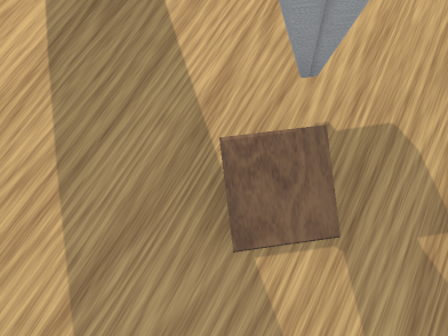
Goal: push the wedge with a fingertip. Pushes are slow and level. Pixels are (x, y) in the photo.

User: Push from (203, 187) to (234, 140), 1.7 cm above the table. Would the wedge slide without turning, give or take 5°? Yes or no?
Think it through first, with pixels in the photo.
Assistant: In the photo, it goes mostly up.
The center of mass is at (277, 178). Projected to the push's height, it's at (278, 173).
The push's line passes left of the center of mass.
Pushing up, left of the center of mass, turns it clockwise.
Answer: No
